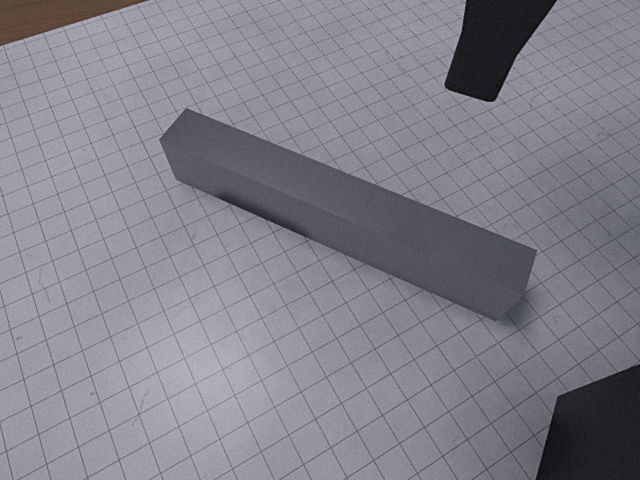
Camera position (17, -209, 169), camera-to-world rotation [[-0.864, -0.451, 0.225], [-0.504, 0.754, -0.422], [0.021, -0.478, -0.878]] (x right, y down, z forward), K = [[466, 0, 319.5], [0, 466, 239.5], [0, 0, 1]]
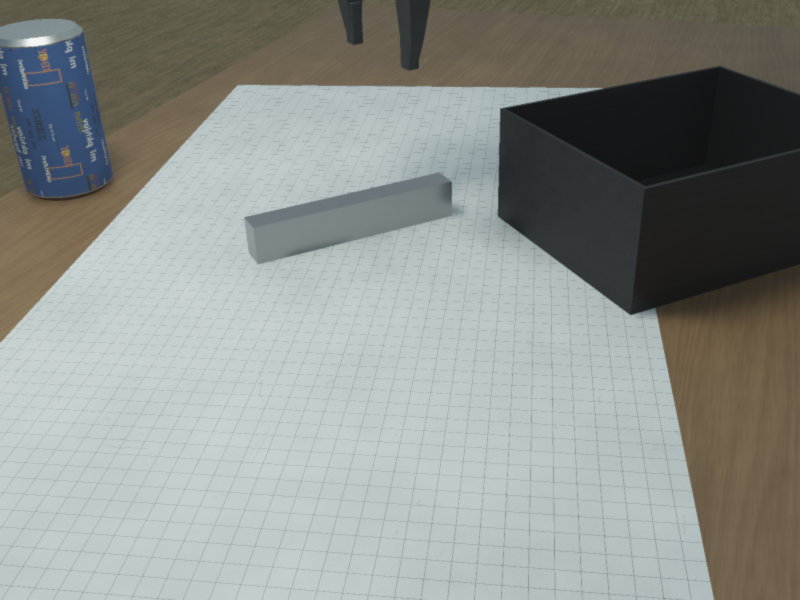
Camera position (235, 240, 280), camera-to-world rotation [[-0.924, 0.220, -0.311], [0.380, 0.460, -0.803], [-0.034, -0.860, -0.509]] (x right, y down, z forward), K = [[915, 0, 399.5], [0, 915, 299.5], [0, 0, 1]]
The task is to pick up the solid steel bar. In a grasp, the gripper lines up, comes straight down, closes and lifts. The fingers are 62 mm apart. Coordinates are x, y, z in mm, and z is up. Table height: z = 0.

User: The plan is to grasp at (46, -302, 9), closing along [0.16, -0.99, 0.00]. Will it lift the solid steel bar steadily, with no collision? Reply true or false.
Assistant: true
